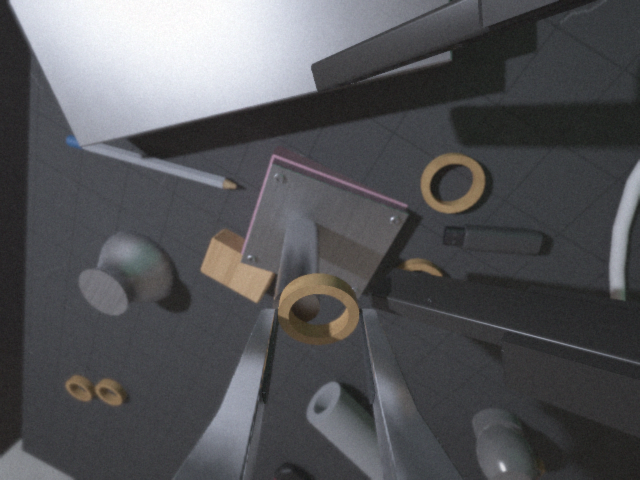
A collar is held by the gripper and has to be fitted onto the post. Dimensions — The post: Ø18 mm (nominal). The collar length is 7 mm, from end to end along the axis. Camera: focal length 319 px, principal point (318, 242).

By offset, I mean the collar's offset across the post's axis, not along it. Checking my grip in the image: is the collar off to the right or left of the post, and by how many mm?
Right, 8.3 mm
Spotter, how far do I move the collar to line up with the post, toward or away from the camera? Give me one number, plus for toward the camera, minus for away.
-3.1 mm
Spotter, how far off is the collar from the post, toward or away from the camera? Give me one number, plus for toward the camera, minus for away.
+3.1 mm
